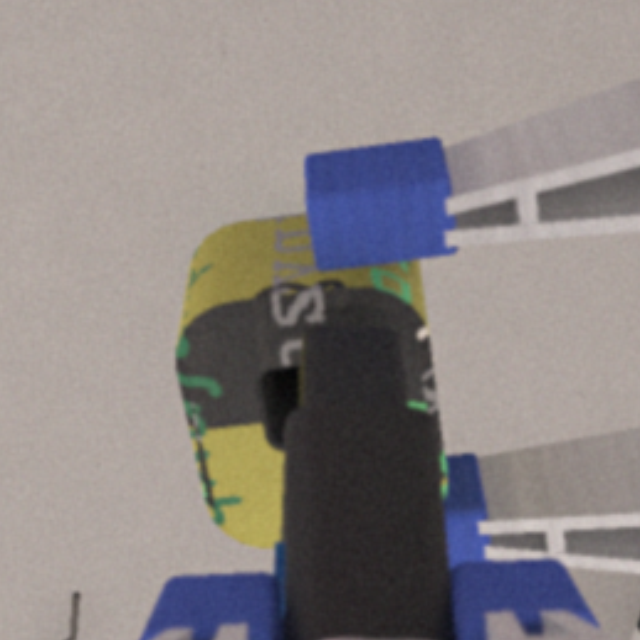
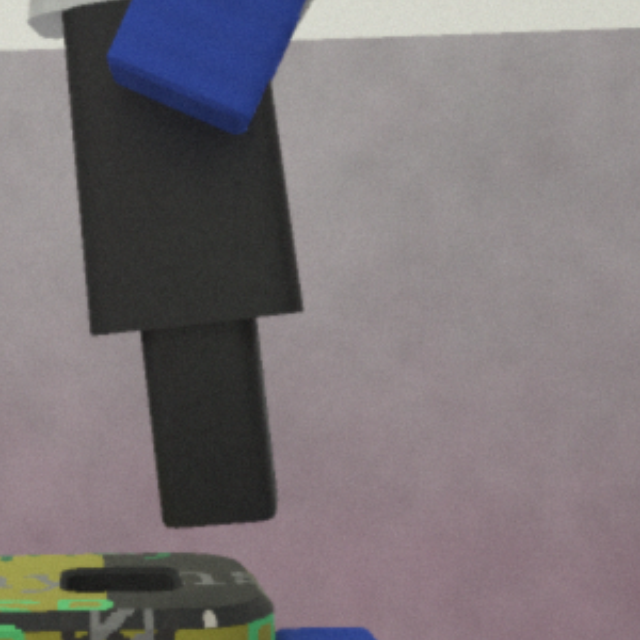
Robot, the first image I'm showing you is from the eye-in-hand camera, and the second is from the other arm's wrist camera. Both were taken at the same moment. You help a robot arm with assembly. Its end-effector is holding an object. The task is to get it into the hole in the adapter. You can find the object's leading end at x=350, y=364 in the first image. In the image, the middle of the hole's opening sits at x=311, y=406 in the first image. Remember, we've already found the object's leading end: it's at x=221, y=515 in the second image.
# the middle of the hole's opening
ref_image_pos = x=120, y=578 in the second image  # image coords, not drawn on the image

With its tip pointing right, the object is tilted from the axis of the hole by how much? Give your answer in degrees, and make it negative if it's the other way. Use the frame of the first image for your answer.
-0.7

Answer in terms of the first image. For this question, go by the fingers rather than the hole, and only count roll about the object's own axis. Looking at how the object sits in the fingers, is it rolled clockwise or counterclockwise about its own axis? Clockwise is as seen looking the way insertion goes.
Clockwise

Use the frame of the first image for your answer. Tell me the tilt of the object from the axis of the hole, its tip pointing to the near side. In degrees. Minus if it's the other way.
5.4

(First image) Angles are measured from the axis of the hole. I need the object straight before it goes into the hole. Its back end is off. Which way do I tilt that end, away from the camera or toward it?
Toward the camera.

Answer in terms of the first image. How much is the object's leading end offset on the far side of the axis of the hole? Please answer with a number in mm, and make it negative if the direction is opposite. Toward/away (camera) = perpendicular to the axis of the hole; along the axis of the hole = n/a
-10

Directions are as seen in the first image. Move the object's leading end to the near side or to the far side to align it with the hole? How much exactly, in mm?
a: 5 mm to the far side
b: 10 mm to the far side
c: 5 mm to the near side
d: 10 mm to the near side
b

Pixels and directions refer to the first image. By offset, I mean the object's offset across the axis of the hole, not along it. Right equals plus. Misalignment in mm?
4 mm

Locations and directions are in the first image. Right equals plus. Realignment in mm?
-4 mm

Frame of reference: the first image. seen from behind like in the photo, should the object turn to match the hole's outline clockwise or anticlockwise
anticlockwise
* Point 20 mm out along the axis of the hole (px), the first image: x=311, y=519
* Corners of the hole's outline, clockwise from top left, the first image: x=257, y=373, x=352, y=361, x=364, y=439, x=272, y=450
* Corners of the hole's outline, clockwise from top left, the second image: x=66, y=568, x=170, y=567, x=178, y=589, x=65, y=591
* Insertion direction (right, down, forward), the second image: [0.02, 1.00, 0.00]
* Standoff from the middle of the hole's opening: 7 mm
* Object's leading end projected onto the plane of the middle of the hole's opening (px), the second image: x=223, y=589
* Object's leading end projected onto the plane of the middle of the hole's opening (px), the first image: x=349, y=330

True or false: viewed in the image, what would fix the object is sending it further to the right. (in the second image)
False

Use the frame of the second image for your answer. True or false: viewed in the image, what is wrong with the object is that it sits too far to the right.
True
